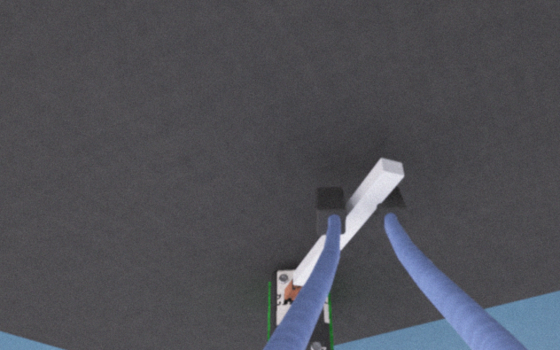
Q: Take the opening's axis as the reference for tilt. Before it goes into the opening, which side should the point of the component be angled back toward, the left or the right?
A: It should be angled back toward the right.

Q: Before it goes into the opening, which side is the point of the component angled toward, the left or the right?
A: It's angled toward the left.
